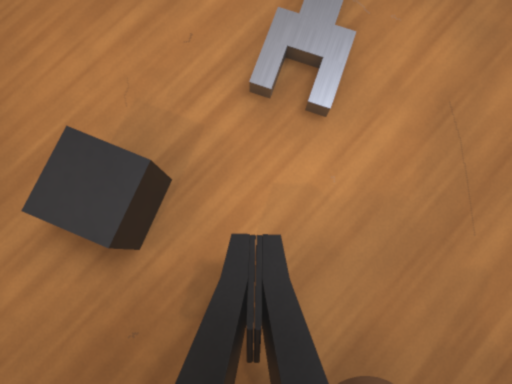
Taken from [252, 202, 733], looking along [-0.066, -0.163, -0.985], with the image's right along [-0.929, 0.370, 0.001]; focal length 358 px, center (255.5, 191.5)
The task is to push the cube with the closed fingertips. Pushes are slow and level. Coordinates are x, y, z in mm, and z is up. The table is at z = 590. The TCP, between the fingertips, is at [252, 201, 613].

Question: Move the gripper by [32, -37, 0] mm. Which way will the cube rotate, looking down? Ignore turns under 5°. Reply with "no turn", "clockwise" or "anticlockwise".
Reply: anticlockwise

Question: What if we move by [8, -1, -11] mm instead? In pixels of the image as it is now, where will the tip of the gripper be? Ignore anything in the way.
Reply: [233, 262]

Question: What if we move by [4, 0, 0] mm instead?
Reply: [244, 259]

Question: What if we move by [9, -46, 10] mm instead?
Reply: [177, 131]
